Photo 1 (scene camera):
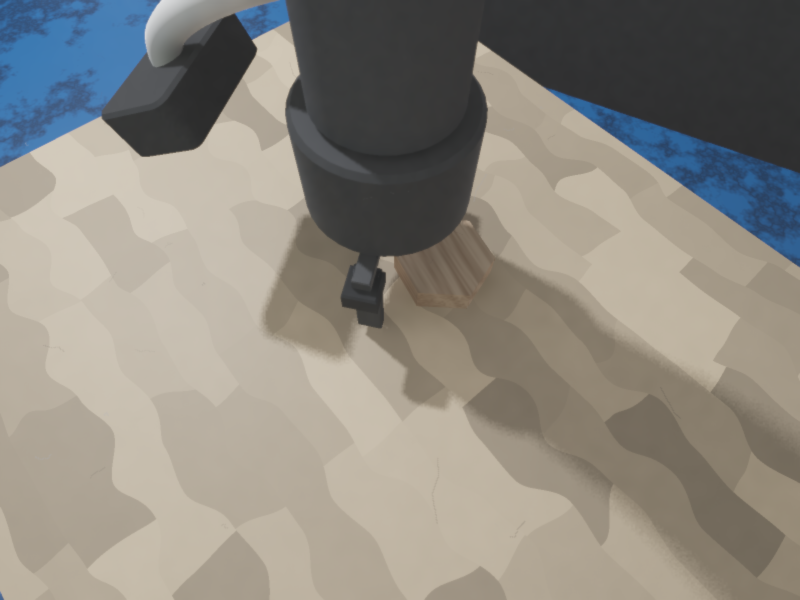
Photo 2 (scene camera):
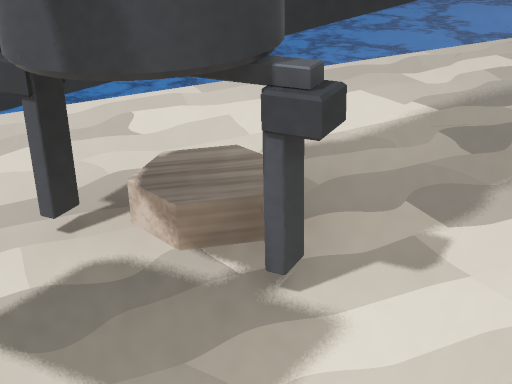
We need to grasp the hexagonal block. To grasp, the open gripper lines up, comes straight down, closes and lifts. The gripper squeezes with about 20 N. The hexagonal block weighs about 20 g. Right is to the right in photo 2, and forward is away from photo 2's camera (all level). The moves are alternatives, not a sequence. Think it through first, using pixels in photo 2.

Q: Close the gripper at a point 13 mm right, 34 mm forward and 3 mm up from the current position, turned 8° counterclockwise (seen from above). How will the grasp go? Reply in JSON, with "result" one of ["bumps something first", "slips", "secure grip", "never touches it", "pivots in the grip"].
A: Open fingertips: (114, 169) and (317, 193)
Their height above the table: 10 mm
Way in: clear.
The fingers overlap it by 6 mm from their tips.
Width at the pads: 48 mm
Once gripped, the pads press on it head-on.
Weight: about 20 g
Center of mass: (210, 193), 5 mm horizontally from the middle of where it's gripped
The pads can hold that.
Answer: {"result": "secure grip"}

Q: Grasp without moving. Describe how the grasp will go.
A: Open fingertips: (68, 212) and (274, 260)
Their height above the table: 7 mm
Way in: clear.
The fingers overlap it by 9 mm from their tips.
They only catch its edge, so the first finger pushes it aside.
Answer: A finger catches its edge, and pushes it aside.

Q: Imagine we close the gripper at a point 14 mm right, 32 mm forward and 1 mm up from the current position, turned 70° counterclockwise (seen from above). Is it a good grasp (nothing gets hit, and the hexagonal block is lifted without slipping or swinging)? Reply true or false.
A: Open fingertips: (118, 225) and (291, 161)
Their height above the table: 8 mm
Way in: clear.
The fingers overlap it by 8 mm from their tips.
Width at the pads: 48 mm
Once gripped, the pads press on it head-on.
Weight: about 20 g
Center of mass: (210, 193), 1 mm horizontally from the middle of where it's gripped
The pads can hold that.
Answer: true

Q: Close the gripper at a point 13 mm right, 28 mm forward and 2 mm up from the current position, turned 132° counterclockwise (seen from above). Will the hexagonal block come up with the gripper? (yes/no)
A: Open fingertips: (192, 154) and (235, 242)
Their height above the table: 9 mm
Way in: clear.
The fingers overlap it by 7 mm from their tips.
Width at the pads: 48 mm
Once gripped, the pads press on it head-on.
Weight: about 20 g
Center of mass: (210, 193), 0 mm horizontally from the middle of where it's gripped
The pads can hold that.
Answer: yes

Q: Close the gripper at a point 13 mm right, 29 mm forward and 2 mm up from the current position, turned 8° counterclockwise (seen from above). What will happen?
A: Open fingertips: (112, 179) and (319, 205)
Their height above the table: 9 mm
Way in: clear.
The fingers overlap it by 7 mm from their tips.
Width at the pads: 48 mm
Once gripped, the pads press on it head-on.
Weight: about 20 g
Center of mass: (210, 193), 0 mm horizontally from the middle of where it's gripped
The pads can hold that.
Answer: It's held firmly, and lifts cleanly.
